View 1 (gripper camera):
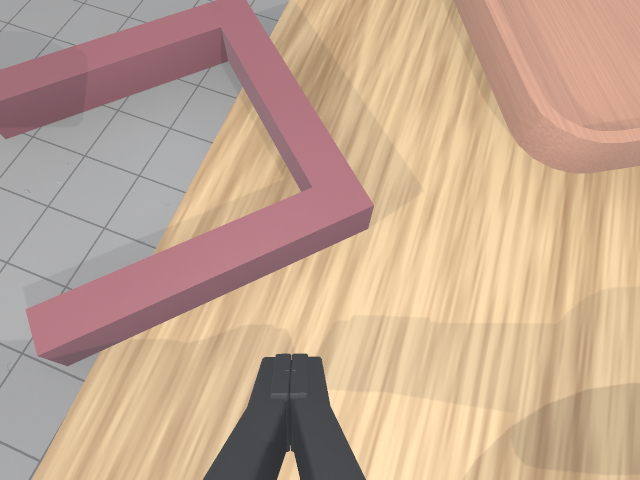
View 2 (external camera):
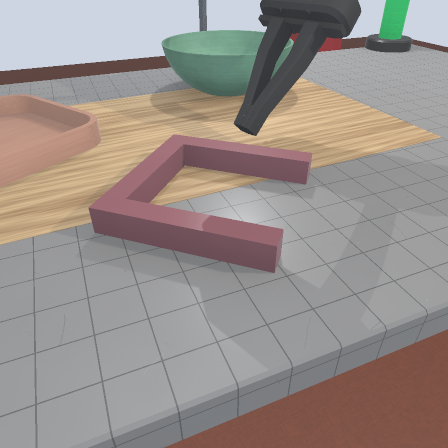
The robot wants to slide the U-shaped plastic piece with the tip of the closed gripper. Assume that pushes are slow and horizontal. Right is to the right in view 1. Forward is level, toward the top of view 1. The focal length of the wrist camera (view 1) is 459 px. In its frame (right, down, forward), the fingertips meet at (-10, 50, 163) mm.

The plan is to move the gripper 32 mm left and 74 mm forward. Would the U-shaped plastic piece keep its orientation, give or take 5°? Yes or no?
Yes
